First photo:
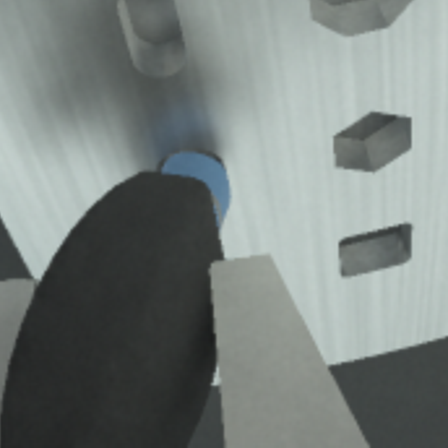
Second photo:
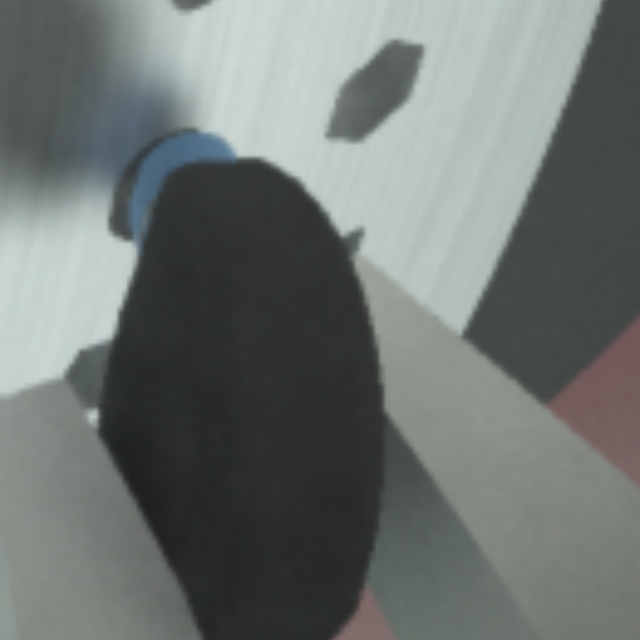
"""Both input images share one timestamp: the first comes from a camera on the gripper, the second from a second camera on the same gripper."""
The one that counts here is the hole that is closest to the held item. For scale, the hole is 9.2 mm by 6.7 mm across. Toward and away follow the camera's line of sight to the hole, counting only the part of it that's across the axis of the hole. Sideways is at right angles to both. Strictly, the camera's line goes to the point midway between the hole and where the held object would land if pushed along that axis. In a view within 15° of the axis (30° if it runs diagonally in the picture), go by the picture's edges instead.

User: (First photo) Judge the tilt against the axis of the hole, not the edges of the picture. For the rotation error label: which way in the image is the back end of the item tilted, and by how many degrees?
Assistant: Left, 20°
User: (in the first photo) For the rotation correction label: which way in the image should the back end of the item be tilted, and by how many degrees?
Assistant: Right, 20°
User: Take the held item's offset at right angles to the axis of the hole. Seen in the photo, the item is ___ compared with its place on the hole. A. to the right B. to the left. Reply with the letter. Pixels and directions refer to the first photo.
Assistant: A
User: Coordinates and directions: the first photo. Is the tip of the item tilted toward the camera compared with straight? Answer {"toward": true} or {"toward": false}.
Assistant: {"toward": true}
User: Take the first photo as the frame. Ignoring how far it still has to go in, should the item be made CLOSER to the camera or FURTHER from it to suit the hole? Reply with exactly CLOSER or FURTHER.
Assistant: FURTHER
